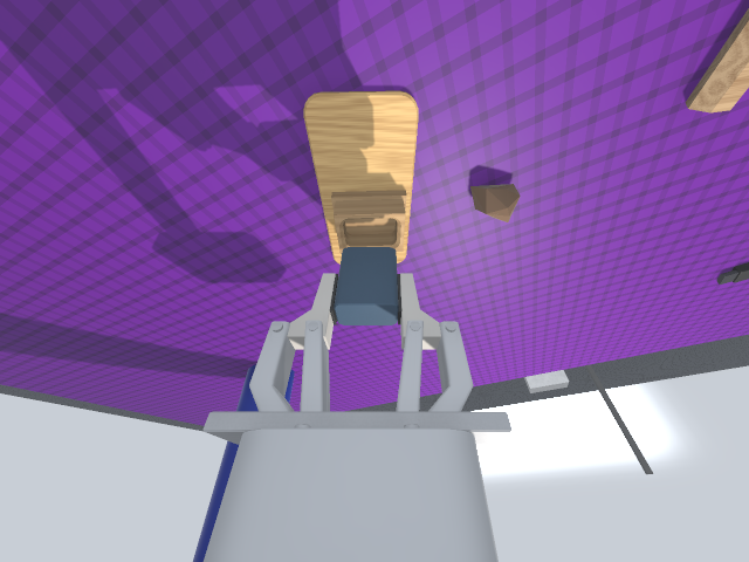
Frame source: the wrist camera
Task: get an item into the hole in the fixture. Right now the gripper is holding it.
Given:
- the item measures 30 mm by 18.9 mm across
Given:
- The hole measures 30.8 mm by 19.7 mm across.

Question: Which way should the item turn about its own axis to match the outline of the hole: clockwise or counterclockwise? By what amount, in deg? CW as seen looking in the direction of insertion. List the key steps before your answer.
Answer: Across its leading end, its midline runs from [344, 259] to [394, 259]
Matched to the hole, that would run from [344, 259] to [394, 259]
So it's rolled about 0°
Final answer: 0°
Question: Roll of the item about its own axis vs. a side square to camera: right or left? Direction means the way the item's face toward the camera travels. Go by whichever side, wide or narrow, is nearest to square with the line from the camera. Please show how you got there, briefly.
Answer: Across its leading end, its midline runs from [344, 259] to [394, 259]
Square to the camera, that would run from [344, 257] to [394, 260]
So it's rolled about 5° left
Final answer: left
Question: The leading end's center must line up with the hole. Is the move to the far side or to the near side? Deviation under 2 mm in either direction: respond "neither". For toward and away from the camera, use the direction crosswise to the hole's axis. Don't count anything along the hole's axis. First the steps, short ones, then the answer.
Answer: Leading end at [369, 259], hole at [370, 235]
Gap along the axis ≈ 12.0 mm
Pushed straight in, it lands at [369, 245]
Its miss has a component of 10.0 px to the far side
Scale that way ≈ 1.33 px/mm
Offset = 10.0 / 1.33 = 7.5 mm
Final answer: near side
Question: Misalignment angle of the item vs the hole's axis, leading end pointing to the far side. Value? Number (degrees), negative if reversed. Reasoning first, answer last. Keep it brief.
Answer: If it were straight, the item would be seen about 43° from end-on
It's seen about 44° from end-on
Its tail end leans 44 - 43 = 1° to the far side, so its leading end points to the near side
Final answer: -1
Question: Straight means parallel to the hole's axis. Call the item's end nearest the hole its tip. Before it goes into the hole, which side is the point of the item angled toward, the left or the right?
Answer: It's angled toward the right.
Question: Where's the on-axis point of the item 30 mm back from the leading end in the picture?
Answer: [367, 300]
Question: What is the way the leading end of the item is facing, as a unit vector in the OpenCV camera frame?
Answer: [0.00, -0.78, 0.62]
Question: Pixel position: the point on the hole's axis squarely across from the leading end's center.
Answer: [371, 249]
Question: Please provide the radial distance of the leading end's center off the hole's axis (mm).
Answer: 7.6 mm
